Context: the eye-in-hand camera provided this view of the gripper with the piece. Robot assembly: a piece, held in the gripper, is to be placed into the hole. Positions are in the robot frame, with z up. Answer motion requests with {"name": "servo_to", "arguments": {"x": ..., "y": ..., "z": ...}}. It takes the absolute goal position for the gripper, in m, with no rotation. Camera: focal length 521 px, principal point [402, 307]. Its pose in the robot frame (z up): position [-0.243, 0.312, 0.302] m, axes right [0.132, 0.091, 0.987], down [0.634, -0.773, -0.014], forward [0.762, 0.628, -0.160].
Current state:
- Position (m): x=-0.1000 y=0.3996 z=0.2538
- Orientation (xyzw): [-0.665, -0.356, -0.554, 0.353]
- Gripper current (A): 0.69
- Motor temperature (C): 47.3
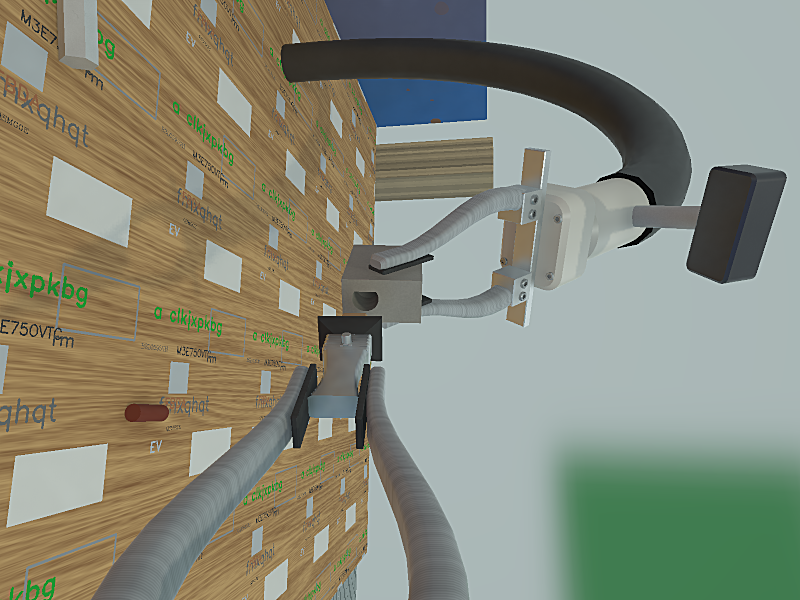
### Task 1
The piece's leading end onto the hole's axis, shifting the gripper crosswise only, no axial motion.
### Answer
{"name": "servo_to", "arguments": {"x": -0.1046, "y": 0.4023, "z": 0.2578}}
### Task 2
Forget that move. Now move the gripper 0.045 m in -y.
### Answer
{"name": "servo_to", "arguments": {"x": -0.1000, "y": 0.3546, "z": 0.2538}}
